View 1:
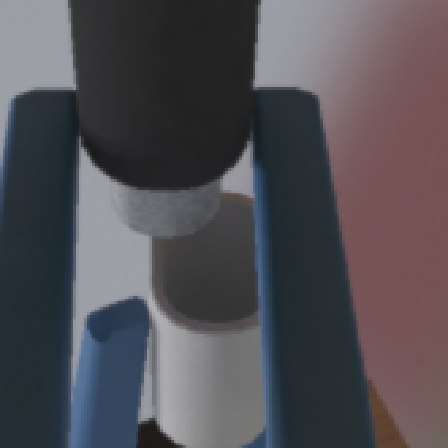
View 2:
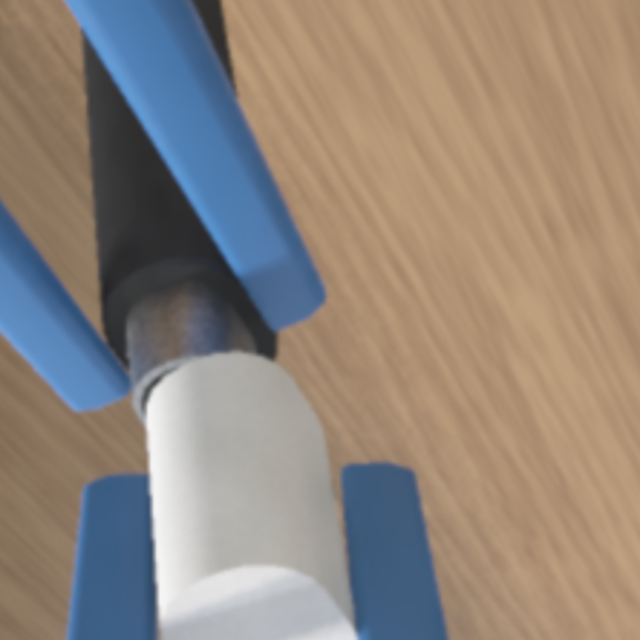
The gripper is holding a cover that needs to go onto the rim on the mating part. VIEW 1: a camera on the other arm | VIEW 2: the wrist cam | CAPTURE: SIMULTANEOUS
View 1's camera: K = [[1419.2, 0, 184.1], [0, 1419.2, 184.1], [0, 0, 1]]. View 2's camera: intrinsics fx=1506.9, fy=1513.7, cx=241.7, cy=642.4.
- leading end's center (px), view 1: (216, 258)
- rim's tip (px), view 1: (165, 173)
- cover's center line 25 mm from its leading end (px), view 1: (212, 372)
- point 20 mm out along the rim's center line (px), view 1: (166, 270)
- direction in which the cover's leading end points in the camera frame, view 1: [0.00, -0.62, -0.79]
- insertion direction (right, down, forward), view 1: [0.01, -0.58, -0.81]
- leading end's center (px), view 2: (236, 426)
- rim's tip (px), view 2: (200, 413)
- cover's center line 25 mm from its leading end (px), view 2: (259, 620)
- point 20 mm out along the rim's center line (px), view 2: (218, 558)
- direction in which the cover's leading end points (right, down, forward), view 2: [-0.08, -0.78, 0.62]
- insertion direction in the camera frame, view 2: [-0.10, -0.80, 0.59]
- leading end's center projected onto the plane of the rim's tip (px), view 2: (227, 362)
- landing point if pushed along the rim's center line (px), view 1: (218, 212)

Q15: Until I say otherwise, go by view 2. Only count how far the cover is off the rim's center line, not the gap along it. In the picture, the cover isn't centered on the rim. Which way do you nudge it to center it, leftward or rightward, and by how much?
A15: Leftward, 3.5 mm

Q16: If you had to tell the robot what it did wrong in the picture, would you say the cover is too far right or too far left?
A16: I'd say it's too far right.

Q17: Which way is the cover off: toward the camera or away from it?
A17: Toward the camera, 6.9 mm.

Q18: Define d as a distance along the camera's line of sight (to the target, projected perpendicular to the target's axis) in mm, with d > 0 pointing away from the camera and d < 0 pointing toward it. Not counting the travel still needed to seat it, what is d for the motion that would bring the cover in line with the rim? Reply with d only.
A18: 6.9

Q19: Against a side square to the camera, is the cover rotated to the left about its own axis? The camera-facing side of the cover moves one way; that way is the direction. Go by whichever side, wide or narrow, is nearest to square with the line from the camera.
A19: yes

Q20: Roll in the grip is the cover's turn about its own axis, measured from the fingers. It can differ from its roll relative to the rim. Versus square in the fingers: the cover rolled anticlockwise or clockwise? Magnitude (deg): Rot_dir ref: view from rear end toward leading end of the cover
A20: anticlockwise, 24 degrees

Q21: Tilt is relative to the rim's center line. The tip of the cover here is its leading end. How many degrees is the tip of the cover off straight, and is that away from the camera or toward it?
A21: 2°, away from the camera
